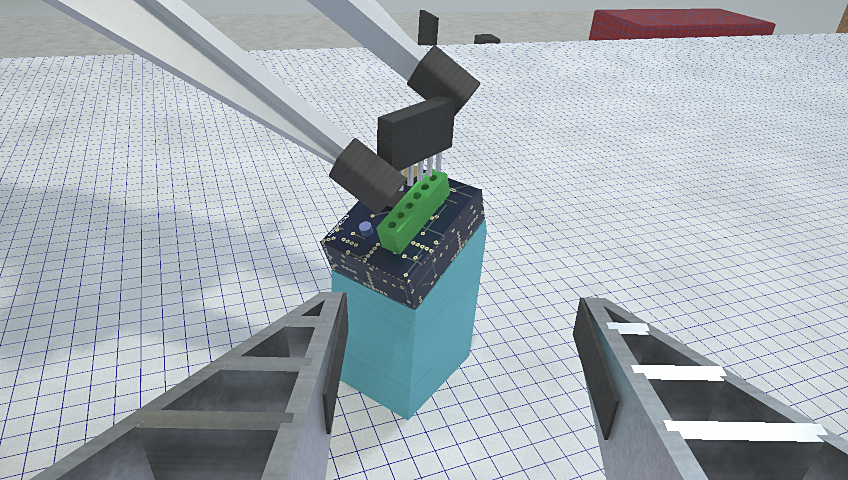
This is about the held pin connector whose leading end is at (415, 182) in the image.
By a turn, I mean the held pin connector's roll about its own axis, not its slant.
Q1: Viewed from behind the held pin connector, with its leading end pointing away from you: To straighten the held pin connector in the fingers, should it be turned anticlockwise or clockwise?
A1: anticlockwise

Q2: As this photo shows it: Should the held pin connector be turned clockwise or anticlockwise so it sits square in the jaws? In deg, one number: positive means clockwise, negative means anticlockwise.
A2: -3

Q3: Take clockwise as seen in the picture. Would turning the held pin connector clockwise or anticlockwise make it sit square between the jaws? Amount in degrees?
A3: 3 degrees anticlockwise

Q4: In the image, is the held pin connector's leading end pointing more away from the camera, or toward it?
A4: away
